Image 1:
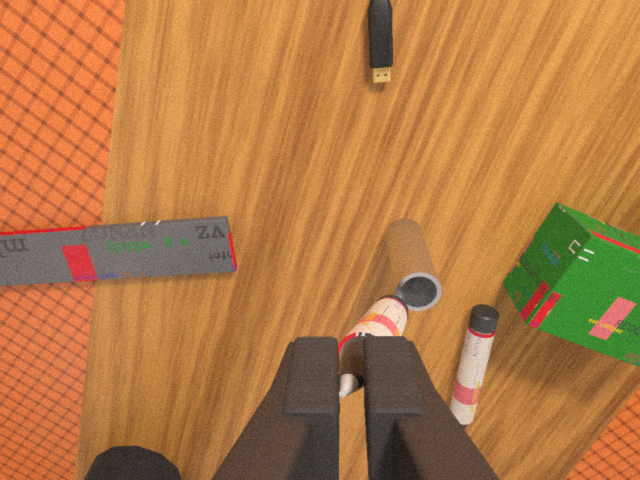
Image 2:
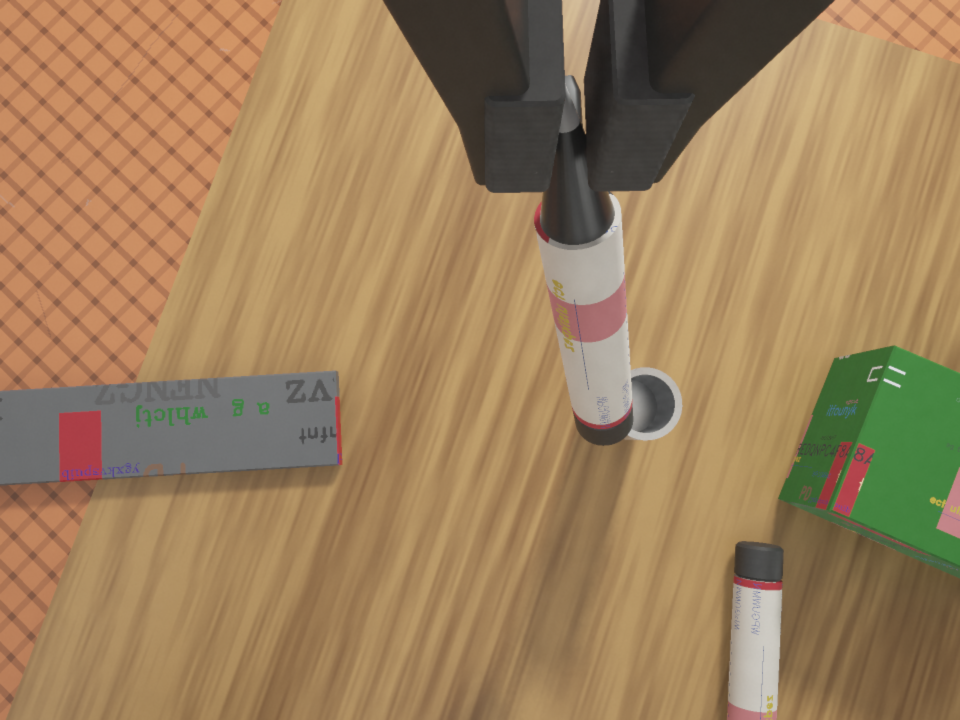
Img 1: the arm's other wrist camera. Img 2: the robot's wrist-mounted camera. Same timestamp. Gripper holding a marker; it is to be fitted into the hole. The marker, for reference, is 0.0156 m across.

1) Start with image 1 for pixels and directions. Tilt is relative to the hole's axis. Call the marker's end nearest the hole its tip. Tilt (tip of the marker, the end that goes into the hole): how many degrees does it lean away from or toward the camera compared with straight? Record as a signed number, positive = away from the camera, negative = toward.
27°

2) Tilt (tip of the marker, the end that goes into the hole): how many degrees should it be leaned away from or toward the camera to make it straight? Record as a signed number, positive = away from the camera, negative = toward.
-27°

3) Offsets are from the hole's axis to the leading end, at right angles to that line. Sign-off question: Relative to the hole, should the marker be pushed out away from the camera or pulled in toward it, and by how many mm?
In toward the camera, 2.2 mm

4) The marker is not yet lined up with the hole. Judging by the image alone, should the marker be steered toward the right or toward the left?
Toward the right

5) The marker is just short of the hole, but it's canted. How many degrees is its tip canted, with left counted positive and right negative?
-5°

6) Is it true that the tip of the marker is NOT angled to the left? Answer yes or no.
yes
